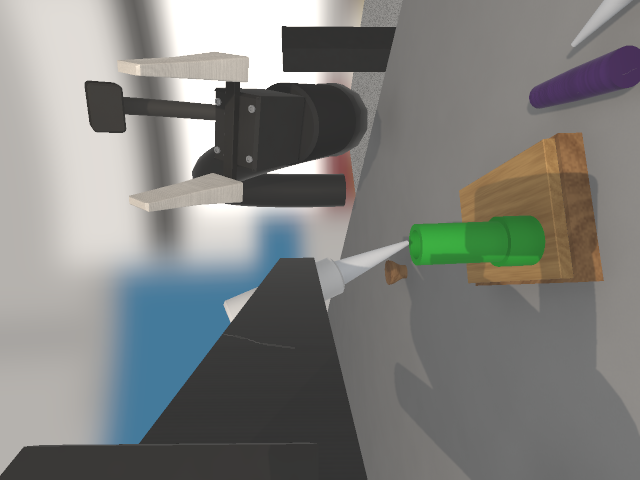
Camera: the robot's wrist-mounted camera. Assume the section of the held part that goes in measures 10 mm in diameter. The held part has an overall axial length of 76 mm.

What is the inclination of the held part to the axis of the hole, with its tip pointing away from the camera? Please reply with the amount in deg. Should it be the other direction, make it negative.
14
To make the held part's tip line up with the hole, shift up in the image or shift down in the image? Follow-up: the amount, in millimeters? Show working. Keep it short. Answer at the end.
Tip at x=407, y=242, hole at x=415, y=244
Gap along the axis ≈ 3.1 mm
Pushed straight in, it lands at x=415, y=242
Its miss has a component of 2.3 px up in the image
Scale that way ≈ 2.43 px/mm
Offset = 2.3 / 2.43 = 0.9 mm
Answer: 0.9 mm down
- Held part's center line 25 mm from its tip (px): x=355, y=265
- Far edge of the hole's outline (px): x=410, y=244
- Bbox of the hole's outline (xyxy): [410, 230, 420, 259]
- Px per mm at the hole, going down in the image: 2.4
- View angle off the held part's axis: 61 degrees
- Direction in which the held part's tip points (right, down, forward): [0.88, -0.36, 0.30]
